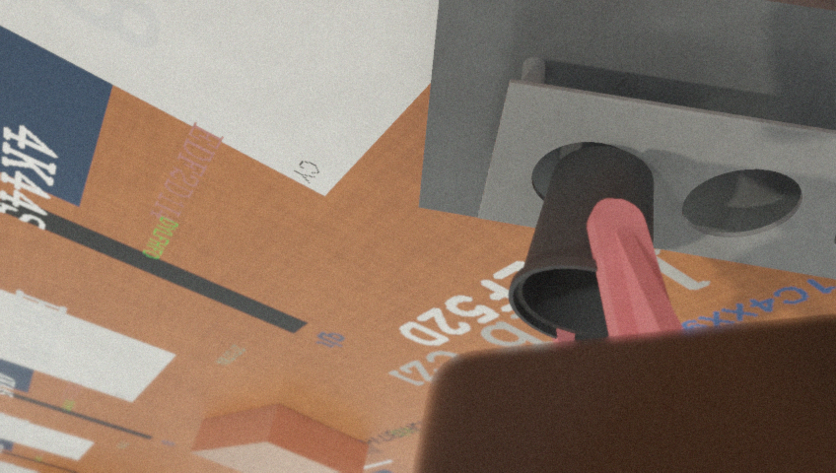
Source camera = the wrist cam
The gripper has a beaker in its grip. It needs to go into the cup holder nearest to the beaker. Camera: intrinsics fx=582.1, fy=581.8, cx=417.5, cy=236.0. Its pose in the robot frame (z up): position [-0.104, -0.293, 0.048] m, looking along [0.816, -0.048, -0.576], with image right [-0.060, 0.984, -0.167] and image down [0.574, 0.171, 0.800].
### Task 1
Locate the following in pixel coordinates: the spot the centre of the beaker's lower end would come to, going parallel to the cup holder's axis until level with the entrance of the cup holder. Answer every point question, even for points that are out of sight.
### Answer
[601, 177]
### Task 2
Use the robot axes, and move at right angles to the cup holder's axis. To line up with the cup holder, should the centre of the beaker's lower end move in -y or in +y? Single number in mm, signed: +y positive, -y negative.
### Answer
-3.4
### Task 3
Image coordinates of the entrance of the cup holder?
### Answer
[584, 179]
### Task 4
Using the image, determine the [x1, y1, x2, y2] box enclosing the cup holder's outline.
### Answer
[531, 142, 640, 212]
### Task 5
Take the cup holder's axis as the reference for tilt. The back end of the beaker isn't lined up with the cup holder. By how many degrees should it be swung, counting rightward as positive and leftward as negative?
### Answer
+7.2°
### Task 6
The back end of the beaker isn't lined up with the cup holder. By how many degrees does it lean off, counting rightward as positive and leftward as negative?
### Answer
-7.2°
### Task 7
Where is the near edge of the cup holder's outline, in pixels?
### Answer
[583, 142]
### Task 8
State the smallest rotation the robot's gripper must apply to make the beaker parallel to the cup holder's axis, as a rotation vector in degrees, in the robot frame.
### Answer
[-8, 0, 0]
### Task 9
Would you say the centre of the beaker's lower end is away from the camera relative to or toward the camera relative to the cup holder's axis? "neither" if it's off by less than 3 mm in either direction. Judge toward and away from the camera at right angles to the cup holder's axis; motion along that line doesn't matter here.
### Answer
neither
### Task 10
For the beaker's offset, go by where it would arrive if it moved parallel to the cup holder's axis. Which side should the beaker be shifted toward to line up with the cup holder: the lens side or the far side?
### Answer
the far side
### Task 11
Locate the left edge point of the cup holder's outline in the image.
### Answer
[531, 181]
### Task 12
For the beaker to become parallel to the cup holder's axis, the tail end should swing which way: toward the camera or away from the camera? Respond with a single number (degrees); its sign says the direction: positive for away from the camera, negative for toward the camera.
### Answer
2.2
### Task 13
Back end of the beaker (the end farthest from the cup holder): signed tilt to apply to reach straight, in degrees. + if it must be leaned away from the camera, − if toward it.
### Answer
2.2°
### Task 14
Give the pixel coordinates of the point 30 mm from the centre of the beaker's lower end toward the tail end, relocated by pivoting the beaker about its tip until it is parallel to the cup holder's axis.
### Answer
[603, 292]
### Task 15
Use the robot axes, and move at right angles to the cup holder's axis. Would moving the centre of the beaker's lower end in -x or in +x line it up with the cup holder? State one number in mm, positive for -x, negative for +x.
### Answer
-1.8
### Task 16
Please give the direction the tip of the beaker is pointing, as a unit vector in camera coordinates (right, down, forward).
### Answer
[0.29, -0.77, 0.56]
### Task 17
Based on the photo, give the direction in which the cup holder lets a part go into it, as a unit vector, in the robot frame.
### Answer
[0.00, 0.00, -1.00]
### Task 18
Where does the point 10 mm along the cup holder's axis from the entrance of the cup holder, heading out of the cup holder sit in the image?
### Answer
[584, 212]
